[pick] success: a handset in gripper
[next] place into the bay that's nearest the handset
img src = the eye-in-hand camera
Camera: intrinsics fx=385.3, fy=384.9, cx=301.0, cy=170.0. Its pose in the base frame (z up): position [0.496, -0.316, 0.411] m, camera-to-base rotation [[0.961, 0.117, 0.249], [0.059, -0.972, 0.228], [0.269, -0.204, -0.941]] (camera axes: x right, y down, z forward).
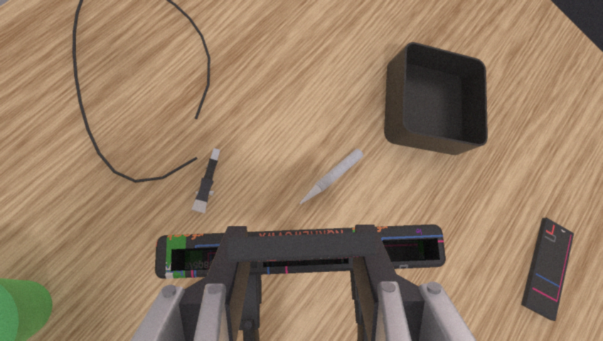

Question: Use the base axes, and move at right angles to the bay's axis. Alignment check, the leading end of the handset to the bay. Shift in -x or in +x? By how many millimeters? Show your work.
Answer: Move right ≈ 2.7 mm, along [0.96, 0.06, 0.26]
Move down in the image ≈ 0.2 mm, along [0.06, -1.00, 0.02]
x: 2.7 × 0.96 + 0.2 × 0.06 = 2.6 mm
Answer: 2.6 mm +x
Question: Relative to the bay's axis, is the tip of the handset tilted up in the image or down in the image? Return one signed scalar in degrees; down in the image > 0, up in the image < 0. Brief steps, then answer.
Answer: Tip at (301, 254)
50 mm back along its center line: (301, 252)
If it were straight, that would be at (301, 251)
The difference has a component of 0.1 px down in the image
At about 2.07 px/mm, that's 0.1 / 2.07 = 0.0 mm
Its back end leans asin(0.0 / 50) = 0° that way
Answer: 0
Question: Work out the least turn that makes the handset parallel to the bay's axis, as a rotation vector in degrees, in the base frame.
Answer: [0, 0, 0]
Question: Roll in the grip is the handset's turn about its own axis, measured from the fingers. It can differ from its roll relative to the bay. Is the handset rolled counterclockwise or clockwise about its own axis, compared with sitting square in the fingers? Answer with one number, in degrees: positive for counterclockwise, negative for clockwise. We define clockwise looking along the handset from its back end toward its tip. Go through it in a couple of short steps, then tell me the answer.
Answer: Across its tip, its midline runs from (264, 255) to (338, 252)
Square in the fingers, that would run from (264, 254) to (338, 253)
So it's rolled about 2° counterclockwise
Answer: 2
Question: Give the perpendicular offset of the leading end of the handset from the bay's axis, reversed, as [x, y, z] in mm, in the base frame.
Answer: [2.6, -0.1, 0.7]
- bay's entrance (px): (305, 254)
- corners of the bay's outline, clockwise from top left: (262, 245), (347, 241), (349, 263), (263, 267)
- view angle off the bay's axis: 1°
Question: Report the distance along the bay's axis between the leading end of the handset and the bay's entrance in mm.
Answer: Unclear from nearly end-on: roughly 0 to 17 mm. A side view would help.
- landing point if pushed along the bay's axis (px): (301, 254)
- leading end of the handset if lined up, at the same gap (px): (305, 254)
